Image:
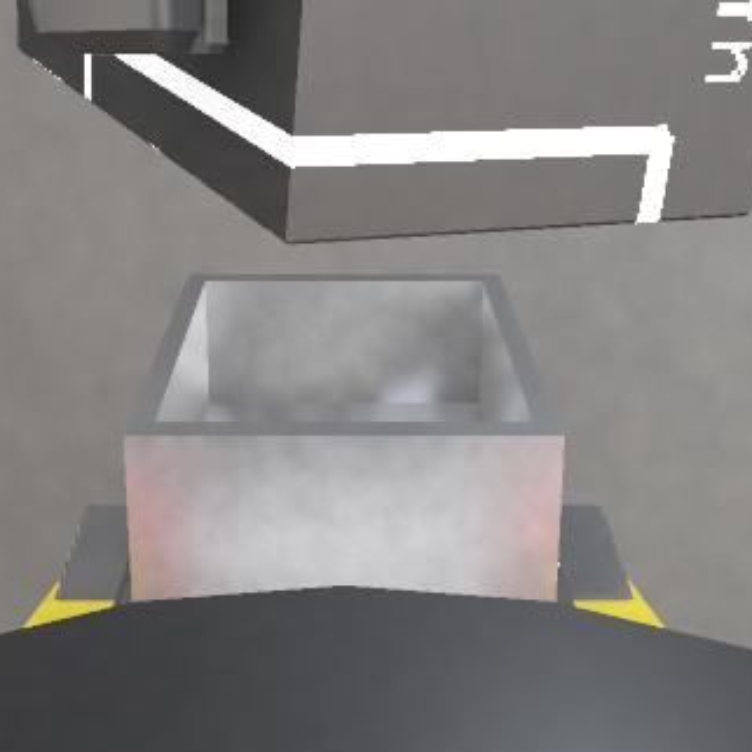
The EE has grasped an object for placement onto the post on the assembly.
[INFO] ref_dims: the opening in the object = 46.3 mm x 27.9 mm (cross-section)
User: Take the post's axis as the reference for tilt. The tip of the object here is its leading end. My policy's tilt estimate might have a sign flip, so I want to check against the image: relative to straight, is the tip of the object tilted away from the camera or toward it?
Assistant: The tip is tilted away from the camera.
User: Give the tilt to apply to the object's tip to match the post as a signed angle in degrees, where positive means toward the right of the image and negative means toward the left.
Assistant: +5°
